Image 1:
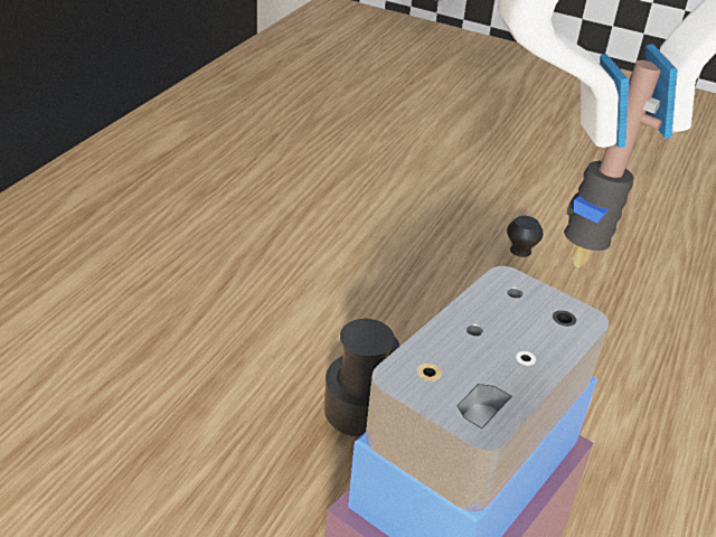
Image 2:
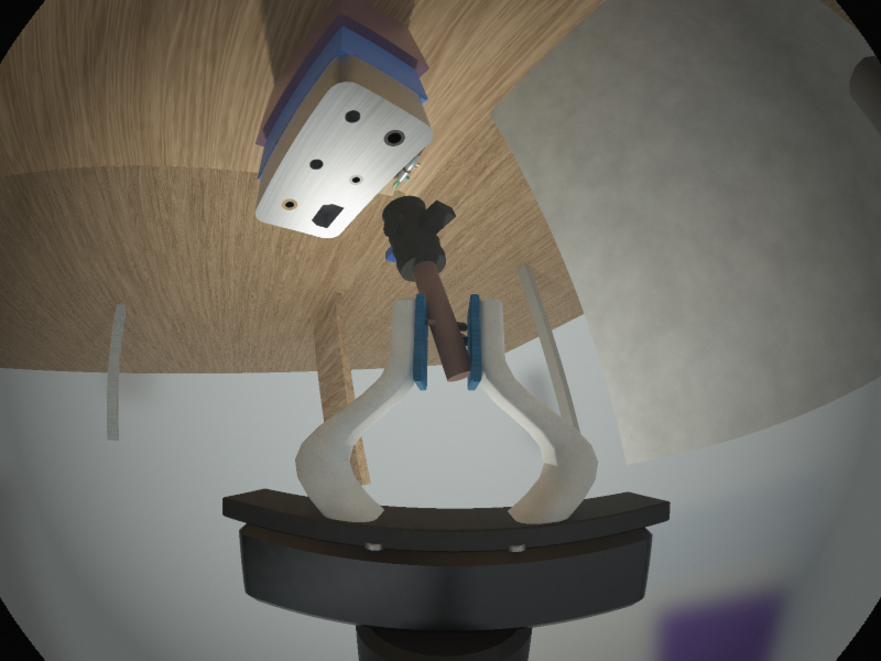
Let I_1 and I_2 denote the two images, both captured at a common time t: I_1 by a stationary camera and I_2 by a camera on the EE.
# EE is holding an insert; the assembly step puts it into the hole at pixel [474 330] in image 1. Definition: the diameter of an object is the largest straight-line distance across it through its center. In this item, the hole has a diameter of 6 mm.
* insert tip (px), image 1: x=577, y=265
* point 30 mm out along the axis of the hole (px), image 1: x=487, y=265
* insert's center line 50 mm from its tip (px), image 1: x=623, y=136
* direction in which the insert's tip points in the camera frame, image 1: [-0.15, 0.82, 0.55]
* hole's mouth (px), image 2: x=316, y=164
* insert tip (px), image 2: x=397, y=192
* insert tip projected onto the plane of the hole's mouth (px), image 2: x=388, y=147
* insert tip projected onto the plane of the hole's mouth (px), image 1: x=560, y=326

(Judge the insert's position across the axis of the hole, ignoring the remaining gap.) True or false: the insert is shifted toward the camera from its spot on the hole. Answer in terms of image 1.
False

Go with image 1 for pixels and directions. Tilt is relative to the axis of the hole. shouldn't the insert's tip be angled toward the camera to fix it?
no

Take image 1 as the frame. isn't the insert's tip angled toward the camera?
yes

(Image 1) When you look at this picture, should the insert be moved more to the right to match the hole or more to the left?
left

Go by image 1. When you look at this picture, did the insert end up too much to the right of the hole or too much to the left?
right
